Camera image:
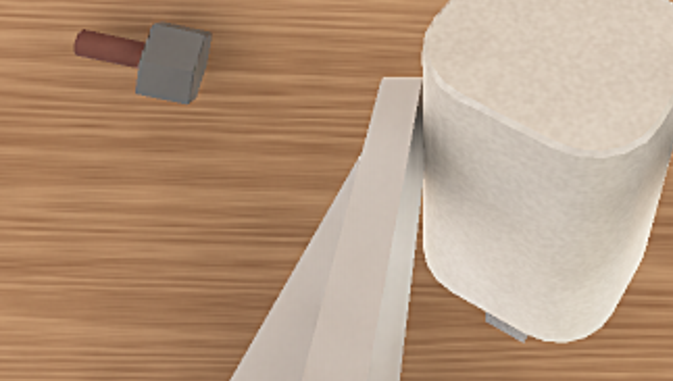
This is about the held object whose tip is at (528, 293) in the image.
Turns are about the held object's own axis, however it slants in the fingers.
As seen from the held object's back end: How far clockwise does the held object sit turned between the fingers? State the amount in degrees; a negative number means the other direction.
29
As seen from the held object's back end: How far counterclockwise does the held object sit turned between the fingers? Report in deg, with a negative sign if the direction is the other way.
-29
